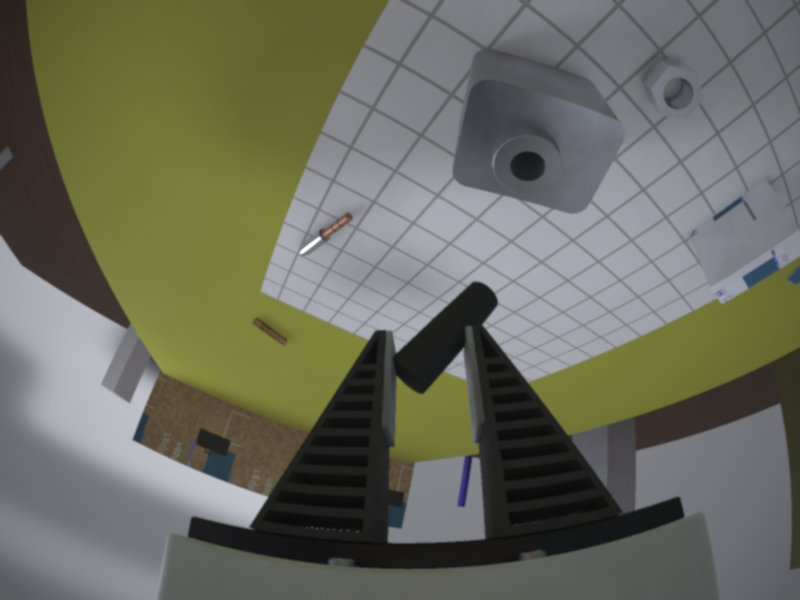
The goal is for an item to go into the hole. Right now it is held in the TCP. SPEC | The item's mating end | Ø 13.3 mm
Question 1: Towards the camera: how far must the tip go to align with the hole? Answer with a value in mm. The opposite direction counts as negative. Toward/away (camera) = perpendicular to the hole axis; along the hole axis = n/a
21

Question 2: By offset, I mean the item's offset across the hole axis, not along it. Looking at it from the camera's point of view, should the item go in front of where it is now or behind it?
front

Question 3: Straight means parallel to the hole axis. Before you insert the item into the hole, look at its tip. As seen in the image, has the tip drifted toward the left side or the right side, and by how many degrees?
The right side, 31 degrees

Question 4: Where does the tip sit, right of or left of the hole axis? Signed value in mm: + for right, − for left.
-17

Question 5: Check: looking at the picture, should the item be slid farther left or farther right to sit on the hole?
Farther right
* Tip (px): (483, 295)
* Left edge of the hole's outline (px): (510, 166)
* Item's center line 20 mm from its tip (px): (446, 335)
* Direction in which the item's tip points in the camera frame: [0.68, -0.62, 0.40]
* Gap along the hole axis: 44 mm
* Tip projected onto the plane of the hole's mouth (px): (487, 210)
